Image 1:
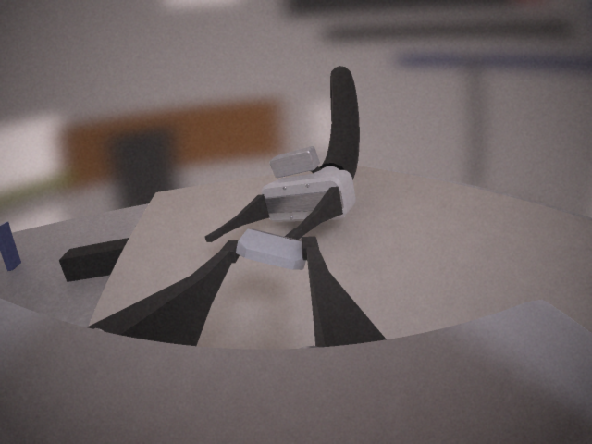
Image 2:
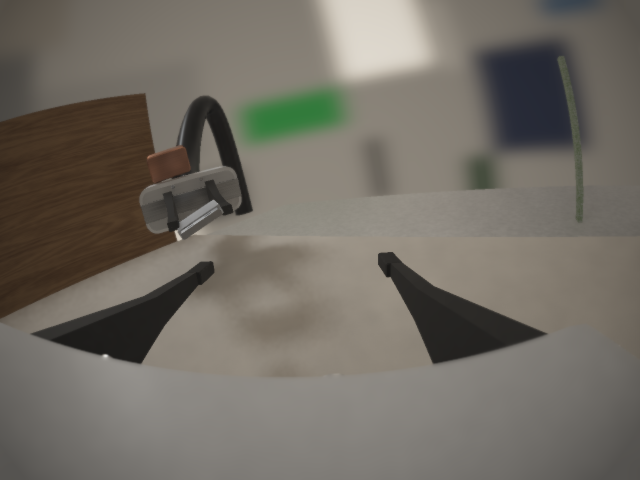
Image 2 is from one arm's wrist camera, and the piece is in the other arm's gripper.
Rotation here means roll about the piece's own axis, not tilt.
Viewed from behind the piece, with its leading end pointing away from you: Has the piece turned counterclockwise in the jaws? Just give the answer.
No

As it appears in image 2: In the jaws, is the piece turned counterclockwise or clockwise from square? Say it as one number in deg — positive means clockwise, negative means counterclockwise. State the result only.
-17
